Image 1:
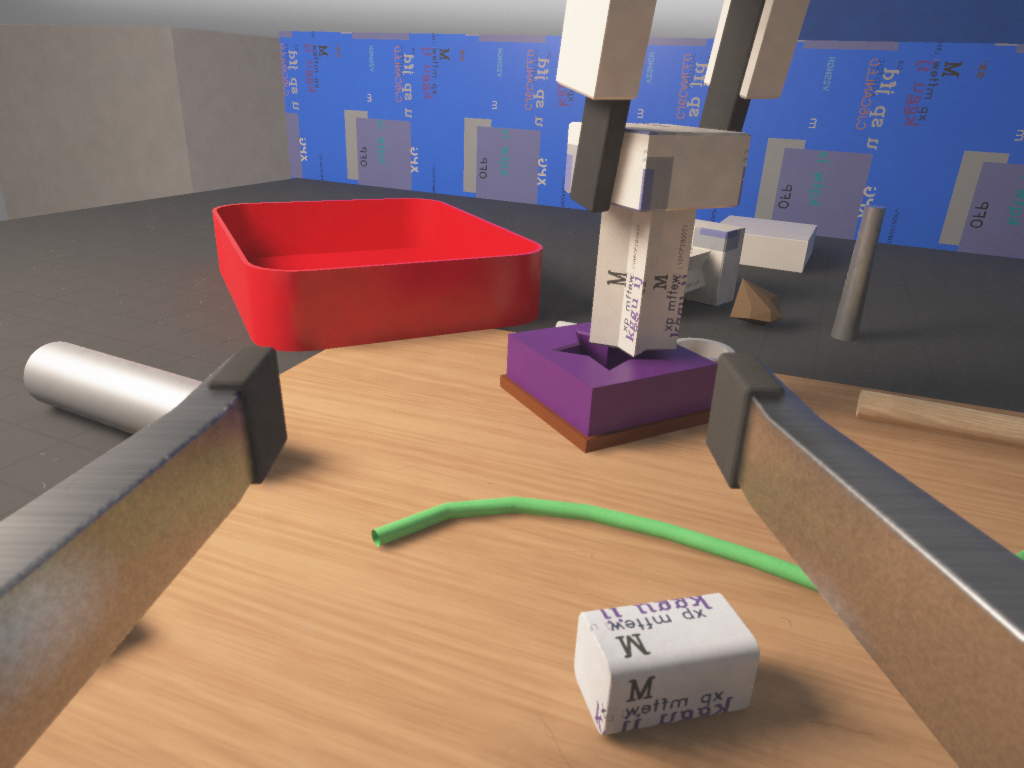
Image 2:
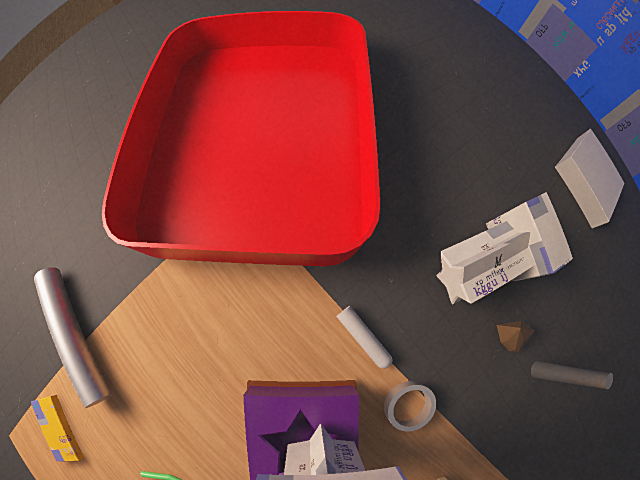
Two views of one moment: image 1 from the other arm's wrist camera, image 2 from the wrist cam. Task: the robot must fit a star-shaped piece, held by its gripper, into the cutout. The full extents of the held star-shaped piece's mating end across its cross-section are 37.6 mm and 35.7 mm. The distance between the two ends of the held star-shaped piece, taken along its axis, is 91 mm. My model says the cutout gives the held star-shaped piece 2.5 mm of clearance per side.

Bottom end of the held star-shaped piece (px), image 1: (631, 343)
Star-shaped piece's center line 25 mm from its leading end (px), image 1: (638, 288)
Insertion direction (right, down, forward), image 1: [-0.04, 0.92, 0.40]
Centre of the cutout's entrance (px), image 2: (302, 448)
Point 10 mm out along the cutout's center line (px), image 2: (302, 456)
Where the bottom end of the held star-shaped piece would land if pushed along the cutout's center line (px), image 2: (321, 450)
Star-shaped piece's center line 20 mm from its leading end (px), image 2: (323, 468)

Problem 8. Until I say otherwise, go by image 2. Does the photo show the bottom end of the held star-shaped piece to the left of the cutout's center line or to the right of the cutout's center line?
Right

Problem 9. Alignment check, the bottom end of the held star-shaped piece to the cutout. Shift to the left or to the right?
Left
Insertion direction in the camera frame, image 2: [-0.05, 0.23, 0.97]
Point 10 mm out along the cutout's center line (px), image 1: (611, 326)
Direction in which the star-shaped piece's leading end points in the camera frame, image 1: [-0.05, 0.92, 0.40]
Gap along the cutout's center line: 1 mm
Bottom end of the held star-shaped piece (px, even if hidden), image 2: (321, 451)

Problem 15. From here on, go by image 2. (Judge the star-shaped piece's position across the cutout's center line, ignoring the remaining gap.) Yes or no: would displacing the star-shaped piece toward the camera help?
Yes

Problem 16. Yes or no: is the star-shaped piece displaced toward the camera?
No
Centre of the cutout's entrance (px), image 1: (609, 348)
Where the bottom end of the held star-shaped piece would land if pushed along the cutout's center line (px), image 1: (631, 346)

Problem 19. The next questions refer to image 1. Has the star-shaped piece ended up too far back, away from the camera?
Yes
